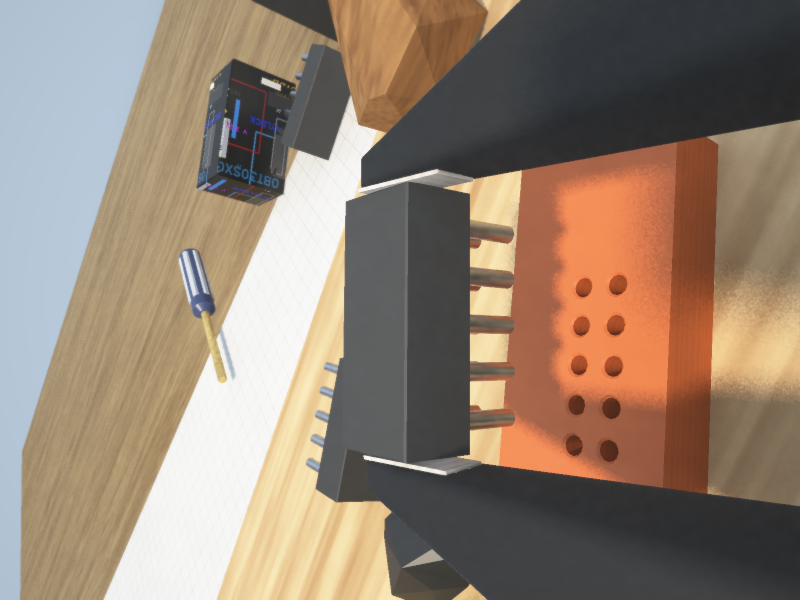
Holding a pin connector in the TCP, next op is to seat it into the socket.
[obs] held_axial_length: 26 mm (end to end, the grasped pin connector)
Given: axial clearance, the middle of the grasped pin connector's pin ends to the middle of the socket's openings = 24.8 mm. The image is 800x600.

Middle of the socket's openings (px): (594, 365)
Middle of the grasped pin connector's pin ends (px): (491, 325)
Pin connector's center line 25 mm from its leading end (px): (378, 321)
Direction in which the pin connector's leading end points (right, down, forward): [0.79, 0.05, 0.61]
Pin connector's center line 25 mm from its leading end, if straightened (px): (379, 302)
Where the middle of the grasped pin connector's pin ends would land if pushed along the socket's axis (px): (577, 343)

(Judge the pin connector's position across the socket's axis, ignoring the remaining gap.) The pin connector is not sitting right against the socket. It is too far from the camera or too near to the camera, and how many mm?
Too far from the camera, by 5 mm.

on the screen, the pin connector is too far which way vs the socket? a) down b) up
b

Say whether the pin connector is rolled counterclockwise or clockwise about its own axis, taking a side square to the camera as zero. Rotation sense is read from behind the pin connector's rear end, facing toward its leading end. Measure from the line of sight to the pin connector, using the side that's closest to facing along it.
Counterclockwise

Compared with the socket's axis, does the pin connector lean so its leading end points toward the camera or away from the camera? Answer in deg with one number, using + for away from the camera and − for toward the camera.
+1

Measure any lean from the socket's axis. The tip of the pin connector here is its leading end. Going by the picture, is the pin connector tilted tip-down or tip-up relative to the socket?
tip-up

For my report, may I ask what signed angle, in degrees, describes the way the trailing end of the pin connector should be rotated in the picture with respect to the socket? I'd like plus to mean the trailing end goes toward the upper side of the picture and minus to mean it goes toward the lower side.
+7°
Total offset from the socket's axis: 6 mm
